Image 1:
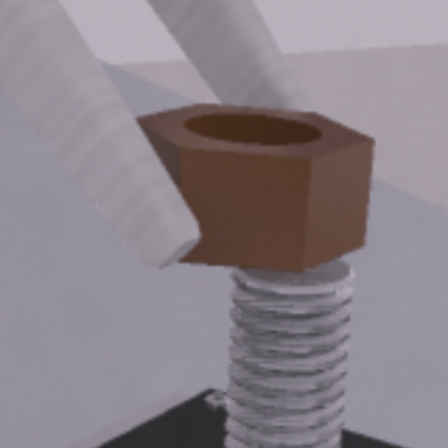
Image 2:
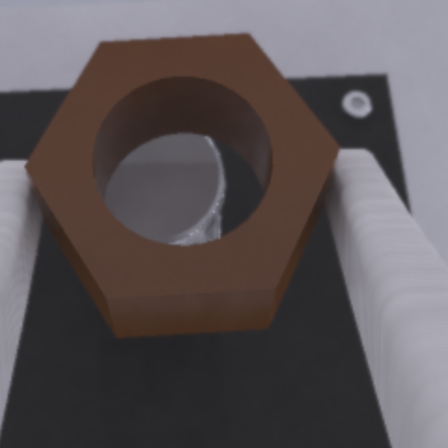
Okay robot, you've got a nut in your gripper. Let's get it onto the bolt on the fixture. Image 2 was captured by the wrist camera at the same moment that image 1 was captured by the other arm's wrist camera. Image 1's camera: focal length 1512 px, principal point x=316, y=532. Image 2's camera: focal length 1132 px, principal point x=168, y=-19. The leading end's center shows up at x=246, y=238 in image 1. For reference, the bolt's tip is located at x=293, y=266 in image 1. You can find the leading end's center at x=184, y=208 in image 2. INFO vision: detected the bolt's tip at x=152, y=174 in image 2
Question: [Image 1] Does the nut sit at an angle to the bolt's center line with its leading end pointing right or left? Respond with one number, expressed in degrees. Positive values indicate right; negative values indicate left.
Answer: -0.9
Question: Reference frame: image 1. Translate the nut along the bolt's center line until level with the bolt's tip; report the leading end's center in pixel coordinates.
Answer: x=245, y=263
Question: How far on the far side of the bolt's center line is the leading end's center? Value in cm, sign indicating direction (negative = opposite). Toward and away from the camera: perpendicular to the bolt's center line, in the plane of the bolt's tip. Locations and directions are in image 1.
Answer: 0.02
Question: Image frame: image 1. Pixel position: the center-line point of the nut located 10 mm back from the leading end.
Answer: x=251, y=158
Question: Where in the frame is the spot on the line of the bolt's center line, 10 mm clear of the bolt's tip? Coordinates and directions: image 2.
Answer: x=151, y=136
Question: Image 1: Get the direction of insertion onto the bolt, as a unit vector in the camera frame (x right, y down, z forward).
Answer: [-0.06, 0.88, 0.47]
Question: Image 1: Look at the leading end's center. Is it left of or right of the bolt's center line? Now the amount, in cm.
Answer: Left, 0.60 cm
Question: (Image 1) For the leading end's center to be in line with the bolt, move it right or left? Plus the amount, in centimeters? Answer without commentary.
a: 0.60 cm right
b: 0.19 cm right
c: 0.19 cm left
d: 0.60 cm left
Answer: a
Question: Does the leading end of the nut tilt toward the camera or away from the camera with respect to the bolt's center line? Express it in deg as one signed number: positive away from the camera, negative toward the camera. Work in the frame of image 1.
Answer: -1.2
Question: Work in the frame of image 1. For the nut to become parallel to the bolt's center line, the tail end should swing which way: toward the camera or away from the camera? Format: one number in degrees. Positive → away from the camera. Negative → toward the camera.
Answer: -1.2
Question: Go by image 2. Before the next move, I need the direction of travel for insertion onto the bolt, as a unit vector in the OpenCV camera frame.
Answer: [0.00, 0.52, 0.85]
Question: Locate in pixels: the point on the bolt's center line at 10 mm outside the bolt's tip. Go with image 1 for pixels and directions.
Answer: x=298, y=188
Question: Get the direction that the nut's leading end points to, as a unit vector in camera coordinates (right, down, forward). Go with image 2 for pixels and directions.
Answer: [0.02, 0.52, 0.85]
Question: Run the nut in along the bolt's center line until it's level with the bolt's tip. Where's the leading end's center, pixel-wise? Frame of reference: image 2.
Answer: x=183, y=219
